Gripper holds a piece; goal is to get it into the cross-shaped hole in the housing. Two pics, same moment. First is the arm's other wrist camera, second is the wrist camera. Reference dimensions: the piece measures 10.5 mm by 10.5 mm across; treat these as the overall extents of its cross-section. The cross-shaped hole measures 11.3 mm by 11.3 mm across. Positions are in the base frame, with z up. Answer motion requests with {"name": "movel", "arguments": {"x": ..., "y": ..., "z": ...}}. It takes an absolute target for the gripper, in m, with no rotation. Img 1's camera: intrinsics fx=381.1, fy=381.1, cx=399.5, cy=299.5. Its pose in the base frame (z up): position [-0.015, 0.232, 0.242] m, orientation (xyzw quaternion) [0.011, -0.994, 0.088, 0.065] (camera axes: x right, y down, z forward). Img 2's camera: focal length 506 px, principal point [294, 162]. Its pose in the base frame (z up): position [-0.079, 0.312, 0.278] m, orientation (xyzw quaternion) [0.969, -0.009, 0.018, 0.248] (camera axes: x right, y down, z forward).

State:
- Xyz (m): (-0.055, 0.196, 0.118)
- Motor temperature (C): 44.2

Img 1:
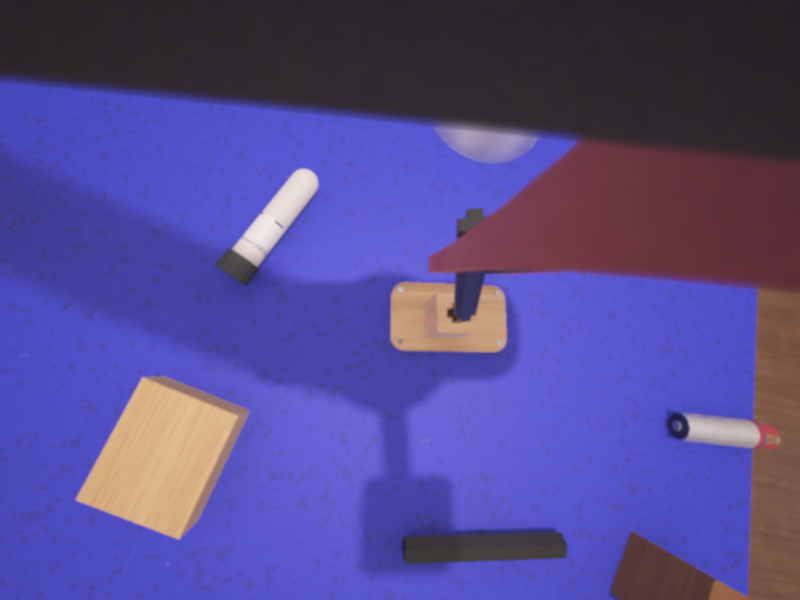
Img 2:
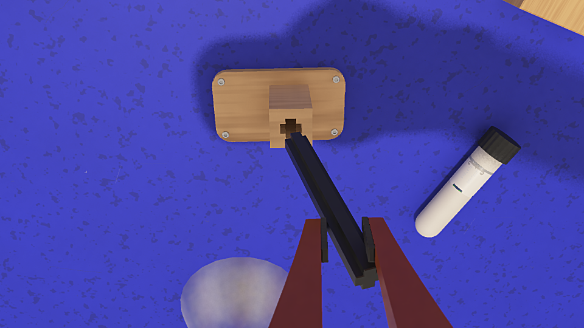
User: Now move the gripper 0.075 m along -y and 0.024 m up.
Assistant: {"name": "movel", "arguments": {"x": -0.055, "y": 0.121, "z": 0.142}}
